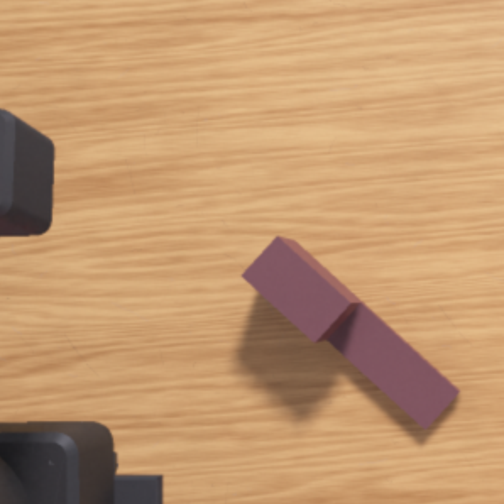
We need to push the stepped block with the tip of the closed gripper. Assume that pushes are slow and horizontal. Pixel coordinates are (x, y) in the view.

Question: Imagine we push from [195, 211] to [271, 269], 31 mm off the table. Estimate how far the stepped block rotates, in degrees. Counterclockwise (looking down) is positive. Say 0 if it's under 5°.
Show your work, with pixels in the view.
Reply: In the view, it goes mostly right.
The center of mass is at [325, 307]. Projected to the push's height, it's at [321, 308].
The push's line passes through the center of mass.
Pushing right, through the center of mass, slides it with almost no turn.
Answer: 0
